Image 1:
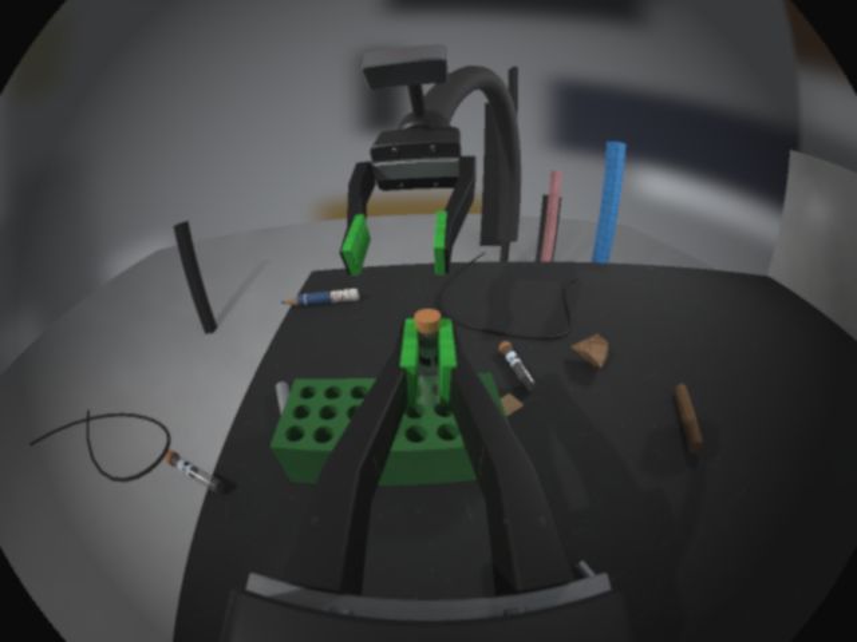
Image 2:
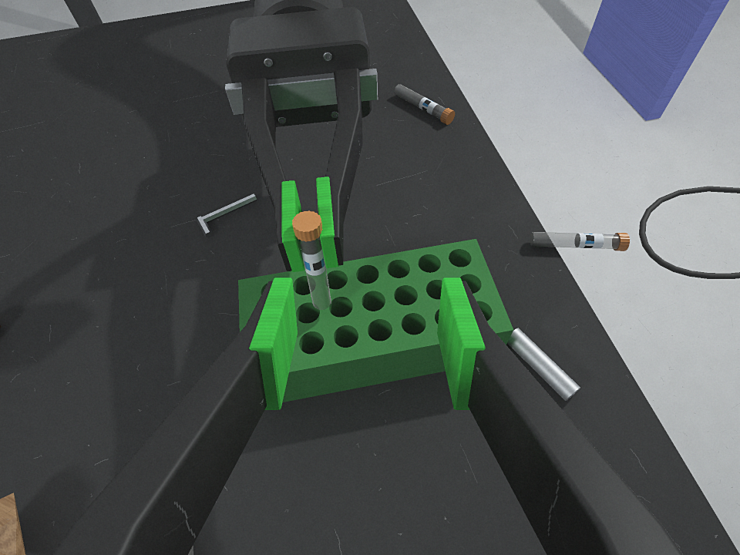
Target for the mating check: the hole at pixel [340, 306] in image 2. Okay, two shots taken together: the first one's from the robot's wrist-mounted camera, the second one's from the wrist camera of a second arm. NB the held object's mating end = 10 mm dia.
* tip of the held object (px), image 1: (430, 402)
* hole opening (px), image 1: (414, 410)
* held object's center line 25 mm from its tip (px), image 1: (429, 372)
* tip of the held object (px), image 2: (322, 302)
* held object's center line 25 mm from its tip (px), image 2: (316, 274)
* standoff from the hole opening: 7 mm
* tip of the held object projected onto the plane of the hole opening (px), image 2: (323, 309)
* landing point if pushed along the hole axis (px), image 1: (430, 410)

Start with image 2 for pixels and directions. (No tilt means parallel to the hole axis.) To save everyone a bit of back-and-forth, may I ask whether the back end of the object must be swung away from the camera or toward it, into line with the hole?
Toward

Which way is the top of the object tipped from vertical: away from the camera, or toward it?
away

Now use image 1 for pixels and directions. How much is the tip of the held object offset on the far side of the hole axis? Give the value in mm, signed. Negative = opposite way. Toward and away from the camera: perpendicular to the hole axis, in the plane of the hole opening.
0
